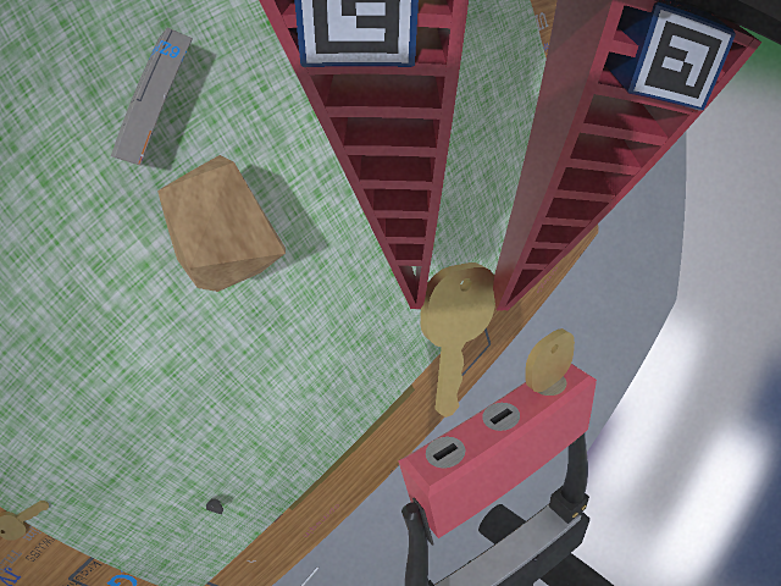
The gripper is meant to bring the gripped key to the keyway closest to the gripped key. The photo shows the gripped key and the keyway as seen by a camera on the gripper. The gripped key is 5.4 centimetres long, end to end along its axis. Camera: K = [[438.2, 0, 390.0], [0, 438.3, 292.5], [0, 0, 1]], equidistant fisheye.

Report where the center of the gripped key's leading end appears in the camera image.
(447,414)
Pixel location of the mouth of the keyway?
(445,452)
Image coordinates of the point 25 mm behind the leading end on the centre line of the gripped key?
(454,353)
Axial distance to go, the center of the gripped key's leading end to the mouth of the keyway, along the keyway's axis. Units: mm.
18.1 mm
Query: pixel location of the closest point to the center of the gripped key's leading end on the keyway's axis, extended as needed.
(440,420)
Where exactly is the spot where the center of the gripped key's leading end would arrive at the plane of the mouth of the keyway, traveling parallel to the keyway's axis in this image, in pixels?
(451,446)
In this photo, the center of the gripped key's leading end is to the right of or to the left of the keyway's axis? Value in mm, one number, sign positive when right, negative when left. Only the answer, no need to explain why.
2.6
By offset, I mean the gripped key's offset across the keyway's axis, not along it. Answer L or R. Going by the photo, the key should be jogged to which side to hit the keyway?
L
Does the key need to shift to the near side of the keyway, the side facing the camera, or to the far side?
near
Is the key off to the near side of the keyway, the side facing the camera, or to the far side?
far
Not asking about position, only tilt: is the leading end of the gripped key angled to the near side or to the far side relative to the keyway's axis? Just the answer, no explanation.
near side
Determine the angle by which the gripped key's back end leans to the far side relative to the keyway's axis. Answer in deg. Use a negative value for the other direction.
5
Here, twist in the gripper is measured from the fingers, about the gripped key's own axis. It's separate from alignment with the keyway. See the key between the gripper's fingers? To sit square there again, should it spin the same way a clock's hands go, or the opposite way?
It should spin the same way as a clock's hands, by 27°.
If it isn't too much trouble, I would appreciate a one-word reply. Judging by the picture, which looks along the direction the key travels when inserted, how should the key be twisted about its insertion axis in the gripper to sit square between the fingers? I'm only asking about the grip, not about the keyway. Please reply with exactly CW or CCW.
CW
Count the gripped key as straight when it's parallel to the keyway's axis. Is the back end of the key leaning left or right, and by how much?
Right, 12°
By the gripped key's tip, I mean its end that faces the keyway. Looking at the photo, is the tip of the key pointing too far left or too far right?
It's pointing too far left.
